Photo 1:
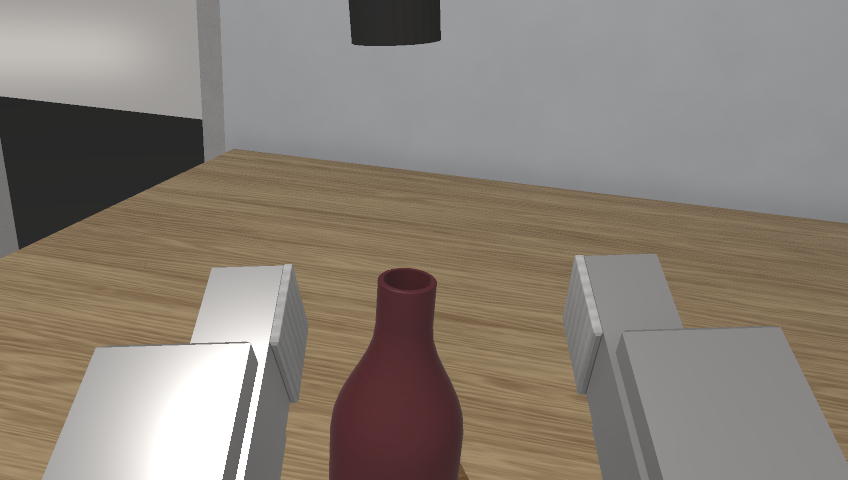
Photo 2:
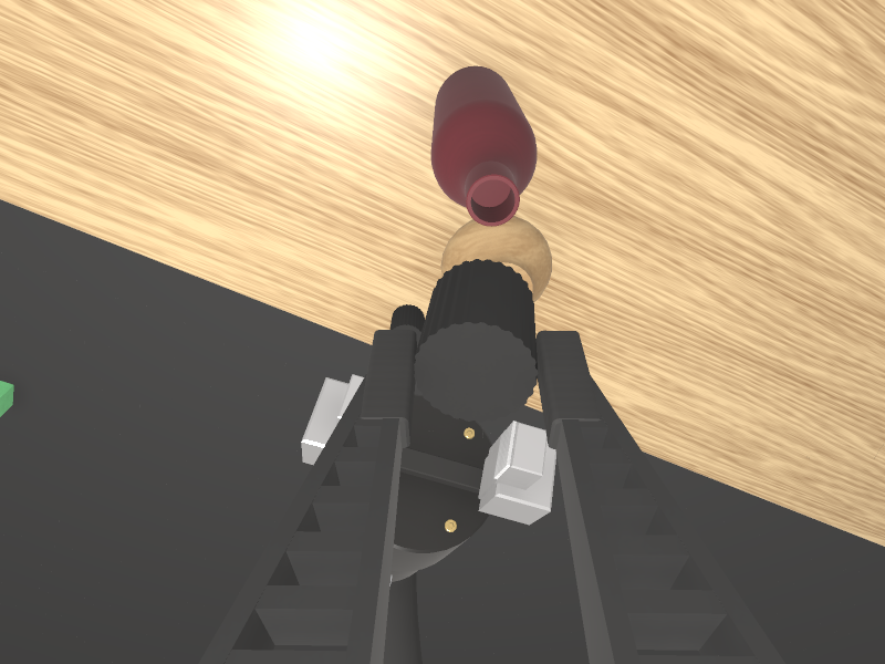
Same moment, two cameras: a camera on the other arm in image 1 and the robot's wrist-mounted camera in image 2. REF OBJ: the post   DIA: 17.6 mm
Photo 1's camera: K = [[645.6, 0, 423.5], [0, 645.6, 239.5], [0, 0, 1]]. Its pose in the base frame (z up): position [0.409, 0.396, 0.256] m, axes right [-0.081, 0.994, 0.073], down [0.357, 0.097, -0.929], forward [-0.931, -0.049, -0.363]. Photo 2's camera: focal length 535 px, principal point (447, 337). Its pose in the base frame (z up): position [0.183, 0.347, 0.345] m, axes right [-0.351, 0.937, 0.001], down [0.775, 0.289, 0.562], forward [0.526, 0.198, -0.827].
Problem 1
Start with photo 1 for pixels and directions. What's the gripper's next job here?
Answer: Swing the held object's rear end 6 deg right, pivoting on its leading end. Shift the held object 7.2 mm right and 1.4 mm away from the camera. Then push it straight on.
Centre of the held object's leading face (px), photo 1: (396, 41)
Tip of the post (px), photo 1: (407, 279)
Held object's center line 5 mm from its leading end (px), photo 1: (395, 20)
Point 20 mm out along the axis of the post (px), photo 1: (412, 216)
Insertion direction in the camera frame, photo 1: [-0.07, 0.93, 0.36]
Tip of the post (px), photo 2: (492, 201)
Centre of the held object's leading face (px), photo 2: (482, 306)
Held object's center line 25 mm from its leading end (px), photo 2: (474, 373)
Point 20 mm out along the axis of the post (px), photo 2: (497, 225)
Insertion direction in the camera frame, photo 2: [0.00, -0.56, 0.83]
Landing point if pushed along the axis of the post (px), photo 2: (470, 199)
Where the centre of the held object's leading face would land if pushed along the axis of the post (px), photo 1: (383, 280)

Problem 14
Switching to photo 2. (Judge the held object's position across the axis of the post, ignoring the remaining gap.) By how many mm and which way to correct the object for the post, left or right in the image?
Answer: 7.1 mm right
